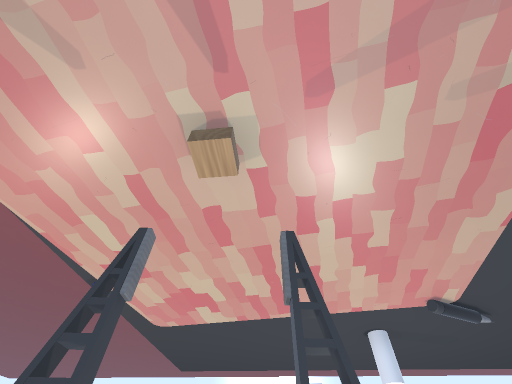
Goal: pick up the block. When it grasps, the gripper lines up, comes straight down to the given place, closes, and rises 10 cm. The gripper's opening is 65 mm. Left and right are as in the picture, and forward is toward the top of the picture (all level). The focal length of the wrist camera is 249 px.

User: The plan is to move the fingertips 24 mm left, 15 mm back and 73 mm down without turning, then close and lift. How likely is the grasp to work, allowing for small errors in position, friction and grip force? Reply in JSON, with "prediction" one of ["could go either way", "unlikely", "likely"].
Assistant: {"prediction": "unlikely"}

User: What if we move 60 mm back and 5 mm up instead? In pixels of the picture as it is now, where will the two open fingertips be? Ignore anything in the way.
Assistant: (176, 296) and (274, 299)

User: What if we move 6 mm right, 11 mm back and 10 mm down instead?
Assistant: (175, 231) and (288, 234)
